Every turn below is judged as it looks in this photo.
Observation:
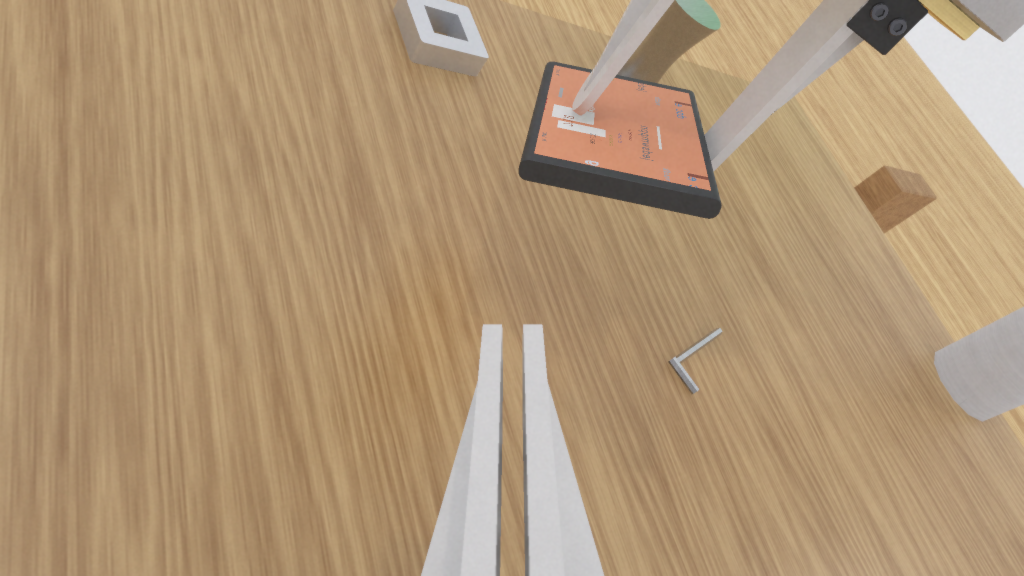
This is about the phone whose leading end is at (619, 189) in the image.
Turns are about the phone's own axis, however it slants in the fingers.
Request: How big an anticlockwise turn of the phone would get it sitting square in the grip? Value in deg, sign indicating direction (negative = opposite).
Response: -23

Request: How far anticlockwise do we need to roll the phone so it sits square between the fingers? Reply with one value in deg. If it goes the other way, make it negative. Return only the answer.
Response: -23
